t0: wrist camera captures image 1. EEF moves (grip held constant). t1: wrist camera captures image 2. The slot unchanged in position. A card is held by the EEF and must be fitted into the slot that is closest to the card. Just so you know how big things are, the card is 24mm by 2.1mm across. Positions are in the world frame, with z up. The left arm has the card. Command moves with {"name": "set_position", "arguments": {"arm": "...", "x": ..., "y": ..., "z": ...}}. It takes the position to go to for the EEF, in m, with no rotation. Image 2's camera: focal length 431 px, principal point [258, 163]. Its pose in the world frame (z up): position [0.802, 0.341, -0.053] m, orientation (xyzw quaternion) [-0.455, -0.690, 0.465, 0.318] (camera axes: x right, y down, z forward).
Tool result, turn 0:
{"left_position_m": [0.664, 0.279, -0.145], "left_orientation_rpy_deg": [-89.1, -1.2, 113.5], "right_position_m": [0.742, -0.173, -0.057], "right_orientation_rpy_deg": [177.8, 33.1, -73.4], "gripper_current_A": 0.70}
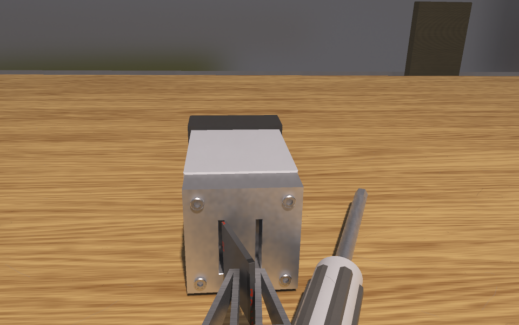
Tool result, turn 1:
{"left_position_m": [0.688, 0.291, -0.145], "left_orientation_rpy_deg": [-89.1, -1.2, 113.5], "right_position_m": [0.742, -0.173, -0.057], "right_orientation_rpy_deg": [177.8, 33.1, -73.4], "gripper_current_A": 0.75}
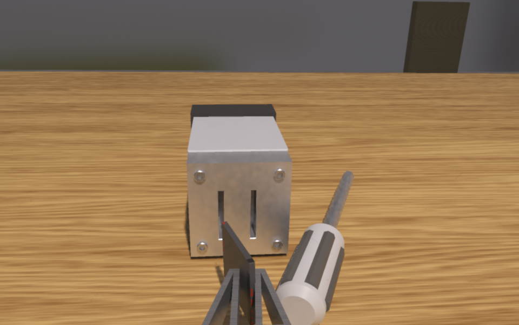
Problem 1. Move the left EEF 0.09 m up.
{"name": "set_position", "arguments": {"arm": "left", "x": 0.688, "y": 0.291, "z": -0.055}}
